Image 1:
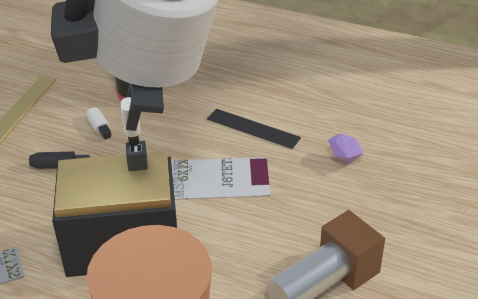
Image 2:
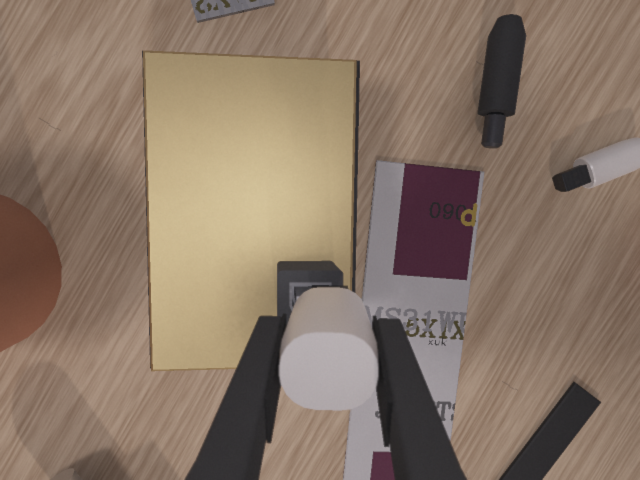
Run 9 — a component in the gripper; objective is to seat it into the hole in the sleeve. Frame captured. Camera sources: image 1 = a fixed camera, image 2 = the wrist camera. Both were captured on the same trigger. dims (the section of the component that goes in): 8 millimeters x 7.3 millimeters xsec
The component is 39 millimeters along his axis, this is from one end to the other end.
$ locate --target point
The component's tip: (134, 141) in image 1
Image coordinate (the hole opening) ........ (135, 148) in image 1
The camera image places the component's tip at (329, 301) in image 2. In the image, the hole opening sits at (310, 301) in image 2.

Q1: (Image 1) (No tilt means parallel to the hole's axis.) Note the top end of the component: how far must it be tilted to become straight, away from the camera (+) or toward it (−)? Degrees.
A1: 8°

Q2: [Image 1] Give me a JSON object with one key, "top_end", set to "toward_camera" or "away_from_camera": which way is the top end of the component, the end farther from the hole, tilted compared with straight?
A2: {"top_end": "toward_camera"}

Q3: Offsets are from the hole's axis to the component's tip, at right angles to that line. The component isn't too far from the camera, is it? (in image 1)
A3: Yes, it is.

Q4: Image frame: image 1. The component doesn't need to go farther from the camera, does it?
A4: No, it doesn't.

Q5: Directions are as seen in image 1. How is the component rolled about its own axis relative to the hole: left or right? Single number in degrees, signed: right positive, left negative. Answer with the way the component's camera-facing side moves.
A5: 0
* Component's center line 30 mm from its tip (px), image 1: (129, 112)
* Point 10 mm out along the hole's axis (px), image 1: (134, 137)
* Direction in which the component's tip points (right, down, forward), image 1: [0.00, 0.67, 0.75]
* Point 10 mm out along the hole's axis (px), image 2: (314, 313)
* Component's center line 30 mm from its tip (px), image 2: (328, 348)
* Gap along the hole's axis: 3.1 mm
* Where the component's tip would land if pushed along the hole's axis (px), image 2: (327, 298)
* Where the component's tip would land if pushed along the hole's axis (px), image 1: (134, 144)

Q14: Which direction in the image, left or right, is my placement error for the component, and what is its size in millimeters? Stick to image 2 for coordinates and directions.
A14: Right, 4.0 mm
